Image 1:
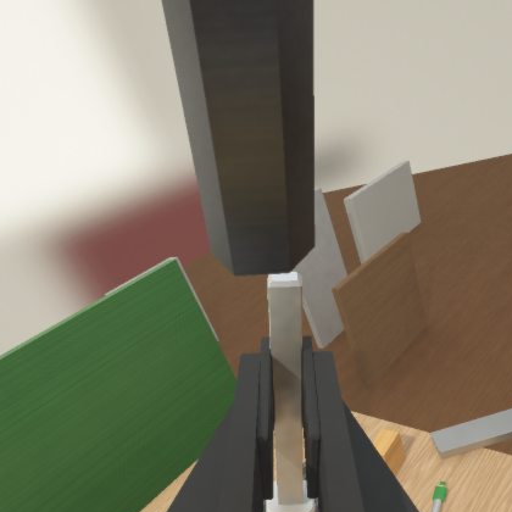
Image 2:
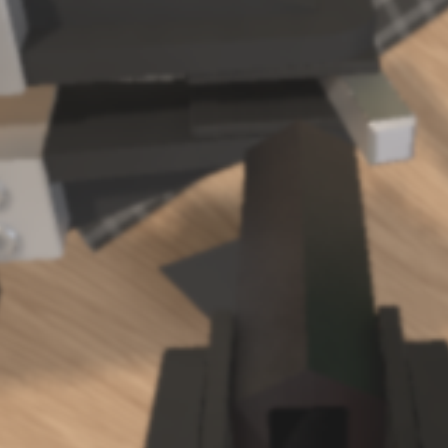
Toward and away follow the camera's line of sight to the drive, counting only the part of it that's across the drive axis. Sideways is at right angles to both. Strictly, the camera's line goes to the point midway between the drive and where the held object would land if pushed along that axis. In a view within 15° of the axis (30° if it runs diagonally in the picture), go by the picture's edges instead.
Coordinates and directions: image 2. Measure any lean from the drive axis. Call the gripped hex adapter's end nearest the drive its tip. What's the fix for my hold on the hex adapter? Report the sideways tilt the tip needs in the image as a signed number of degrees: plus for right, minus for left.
-11°
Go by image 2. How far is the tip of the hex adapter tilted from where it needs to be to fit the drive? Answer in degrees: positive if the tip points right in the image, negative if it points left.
+11°
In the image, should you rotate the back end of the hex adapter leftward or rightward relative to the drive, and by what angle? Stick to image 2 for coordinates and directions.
Rightward, 11°
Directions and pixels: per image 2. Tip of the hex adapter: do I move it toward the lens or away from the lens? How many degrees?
Toward the lens, 8°
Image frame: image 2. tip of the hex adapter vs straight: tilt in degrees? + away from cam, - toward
+8°
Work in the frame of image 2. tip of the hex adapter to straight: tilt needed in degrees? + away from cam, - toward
-8°
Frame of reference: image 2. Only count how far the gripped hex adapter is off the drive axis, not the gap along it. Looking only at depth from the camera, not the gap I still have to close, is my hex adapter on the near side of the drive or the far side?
It's on the near side.
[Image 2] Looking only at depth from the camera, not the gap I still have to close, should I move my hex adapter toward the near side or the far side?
Toward the far side.
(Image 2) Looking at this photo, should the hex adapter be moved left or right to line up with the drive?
It should be moved right.
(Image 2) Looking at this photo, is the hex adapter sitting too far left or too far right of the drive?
It's sitting too far left.
